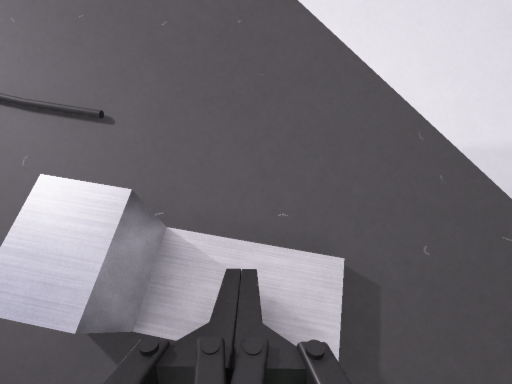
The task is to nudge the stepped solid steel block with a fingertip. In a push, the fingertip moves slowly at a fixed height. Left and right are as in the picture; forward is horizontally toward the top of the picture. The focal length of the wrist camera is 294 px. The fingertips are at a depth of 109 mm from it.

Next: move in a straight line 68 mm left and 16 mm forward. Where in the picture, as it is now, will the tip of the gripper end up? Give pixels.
(70, 246)

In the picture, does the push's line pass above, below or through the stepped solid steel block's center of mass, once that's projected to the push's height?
Through it

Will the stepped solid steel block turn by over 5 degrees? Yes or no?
No

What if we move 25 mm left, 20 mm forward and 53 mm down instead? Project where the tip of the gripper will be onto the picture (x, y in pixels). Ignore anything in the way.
(203, 262)

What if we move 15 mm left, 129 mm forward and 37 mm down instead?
(226, 93)

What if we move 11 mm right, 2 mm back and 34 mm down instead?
(269, 300)

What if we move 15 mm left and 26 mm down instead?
(211, 295)
